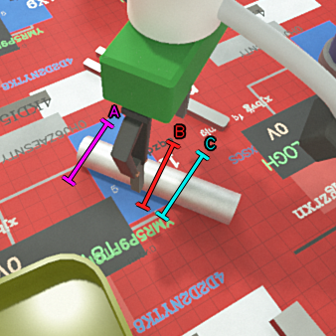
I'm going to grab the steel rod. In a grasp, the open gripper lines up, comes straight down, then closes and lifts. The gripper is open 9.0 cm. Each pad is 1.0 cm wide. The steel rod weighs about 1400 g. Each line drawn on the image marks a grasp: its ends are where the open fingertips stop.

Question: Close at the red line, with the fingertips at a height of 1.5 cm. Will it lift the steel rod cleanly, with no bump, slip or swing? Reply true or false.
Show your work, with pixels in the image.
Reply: Open fingertips: [143, 206] and [173, 144]
Way in: clear.
The fingers overlap it by 2.1 cm from their tips.
Width at the pads: 3.4 cm
Once gripped, the pads press on it head-on.
Weight: about 1400 g
Center of mass: [156, 178], 0.0 cm horizontally from the middle of where it's gripped
The pads can hold that.
Answer: true
